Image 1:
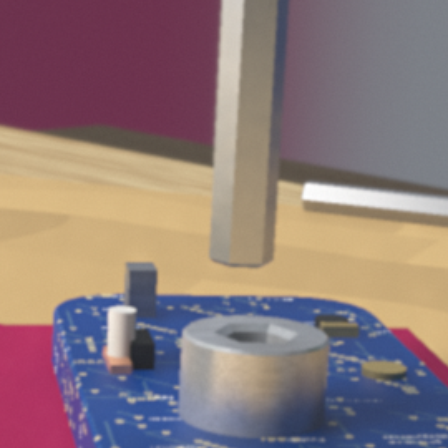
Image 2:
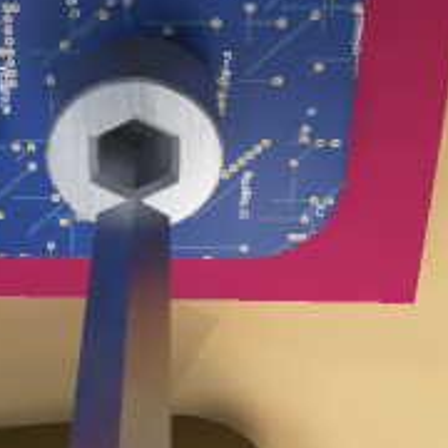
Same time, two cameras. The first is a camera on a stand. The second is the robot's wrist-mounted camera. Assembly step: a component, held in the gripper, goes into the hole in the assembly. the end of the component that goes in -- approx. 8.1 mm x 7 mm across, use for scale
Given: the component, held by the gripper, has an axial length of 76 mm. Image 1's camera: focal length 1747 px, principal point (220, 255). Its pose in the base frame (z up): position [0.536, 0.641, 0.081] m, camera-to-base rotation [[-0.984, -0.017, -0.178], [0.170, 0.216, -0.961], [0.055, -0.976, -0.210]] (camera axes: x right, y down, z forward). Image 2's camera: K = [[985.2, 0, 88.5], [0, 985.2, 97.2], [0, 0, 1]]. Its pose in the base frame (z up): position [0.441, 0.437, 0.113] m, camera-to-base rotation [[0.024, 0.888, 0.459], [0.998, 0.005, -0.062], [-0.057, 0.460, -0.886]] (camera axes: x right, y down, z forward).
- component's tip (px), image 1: (241, 262)
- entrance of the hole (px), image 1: (256, 333)
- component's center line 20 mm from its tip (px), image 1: (250, 100)
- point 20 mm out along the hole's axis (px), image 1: (265, 174)
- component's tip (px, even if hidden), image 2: (133, 229)
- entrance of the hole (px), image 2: (134, 159)
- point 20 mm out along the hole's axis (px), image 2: (130, 281)
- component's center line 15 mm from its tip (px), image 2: (126, 335)
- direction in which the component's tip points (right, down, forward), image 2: [0.07, -0.46, 0.89]
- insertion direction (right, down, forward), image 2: [0.06, -0.46, 0.89]
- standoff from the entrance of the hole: 9 mm
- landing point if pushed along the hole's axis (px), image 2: (134, 179)
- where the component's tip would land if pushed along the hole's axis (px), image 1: (237, 333)
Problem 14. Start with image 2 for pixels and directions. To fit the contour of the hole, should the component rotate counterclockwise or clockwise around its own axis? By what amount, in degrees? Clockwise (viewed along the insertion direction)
counterclockwise, 2.1°
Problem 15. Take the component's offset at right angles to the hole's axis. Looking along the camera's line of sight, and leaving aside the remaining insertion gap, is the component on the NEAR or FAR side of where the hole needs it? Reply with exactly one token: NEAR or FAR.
FAR
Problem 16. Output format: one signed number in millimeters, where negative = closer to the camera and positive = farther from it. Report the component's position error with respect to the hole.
2
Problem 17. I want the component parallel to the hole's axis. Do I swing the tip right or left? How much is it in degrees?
left, 1.0°
